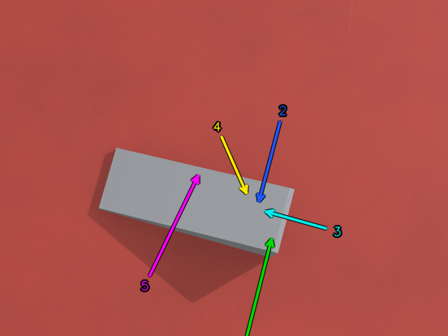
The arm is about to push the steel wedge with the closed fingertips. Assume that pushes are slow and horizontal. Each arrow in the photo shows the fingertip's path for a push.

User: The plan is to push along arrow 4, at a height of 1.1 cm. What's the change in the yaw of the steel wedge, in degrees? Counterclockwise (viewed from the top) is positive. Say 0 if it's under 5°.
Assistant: -18
